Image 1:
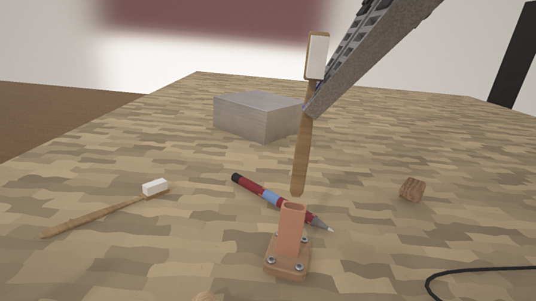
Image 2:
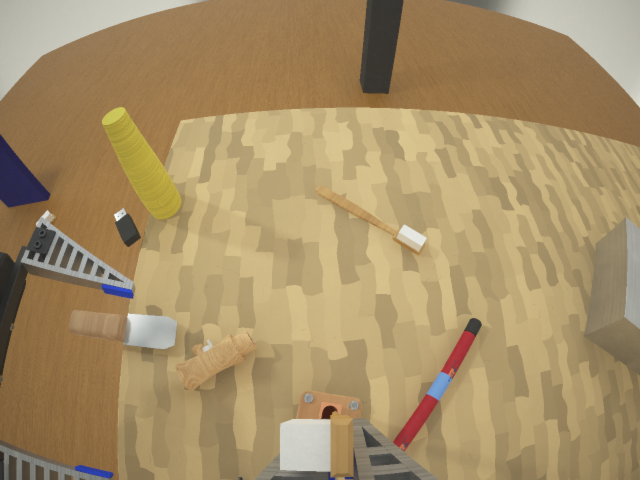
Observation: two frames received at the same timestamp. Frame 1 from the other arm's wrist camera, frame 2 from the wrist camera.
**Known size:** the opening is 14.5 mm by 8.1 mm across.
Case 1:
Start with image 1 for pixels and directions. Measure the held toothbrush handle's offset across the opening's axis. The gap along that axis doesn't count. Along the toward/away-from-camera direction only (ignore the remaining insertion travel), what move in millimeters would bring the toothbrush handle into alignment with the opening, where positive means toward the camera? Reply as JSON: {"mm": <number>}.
{"mm": 2.8}
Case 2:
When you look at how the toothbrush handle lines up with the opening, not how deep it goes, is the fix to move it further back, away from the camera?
No
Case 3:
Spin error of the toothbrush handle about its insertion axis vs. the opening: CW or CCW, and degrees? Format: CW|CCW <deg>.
CCW 10
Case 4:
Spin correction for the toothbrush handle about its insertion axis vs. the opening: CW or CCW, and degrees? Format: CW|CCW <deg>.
CW 10
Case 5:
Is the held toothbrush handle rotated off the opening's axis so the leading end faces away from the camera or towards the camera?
away
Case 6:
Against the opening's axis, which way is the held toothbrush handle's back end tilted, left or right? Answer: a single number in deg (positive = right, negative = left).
0
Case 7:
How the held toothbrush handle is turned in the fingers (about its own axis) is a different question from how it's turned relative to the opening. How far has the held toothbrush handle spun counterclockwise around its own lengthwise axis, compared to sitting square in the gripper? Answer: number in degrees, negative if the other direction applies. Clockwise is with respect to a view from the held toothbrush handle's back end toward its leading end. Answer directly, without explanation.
0
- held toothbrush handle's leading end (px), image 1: (295, 196)
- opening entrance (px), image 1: (294, 206)
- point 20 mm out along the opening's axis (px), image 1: (297, 180)
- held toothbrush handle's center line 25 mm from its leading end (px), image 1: (300, 164)
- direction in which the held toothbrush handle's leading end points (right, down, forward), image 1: [-0.08, 0.91, 0.41]
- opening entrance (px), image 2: (329, 418)
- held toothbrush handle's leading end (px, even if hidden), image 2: (335, 420)
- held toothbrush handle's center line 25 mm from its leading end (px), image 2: (335, 423)
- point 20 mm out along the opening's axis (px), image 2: (330, 421)
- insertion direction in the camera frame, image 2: [0.00, 0.50, 0.87]
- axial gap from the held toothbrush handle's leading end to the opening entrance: 6.3 mm
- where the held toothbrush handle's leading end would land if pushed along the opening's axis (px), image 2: (334, 419)
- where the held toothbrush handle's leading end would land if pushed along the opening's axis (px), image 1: (294, 204)
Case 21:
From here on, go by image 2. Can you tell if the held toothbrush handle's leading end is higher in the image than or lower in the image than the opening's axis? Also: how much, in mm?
0.4 mm lower
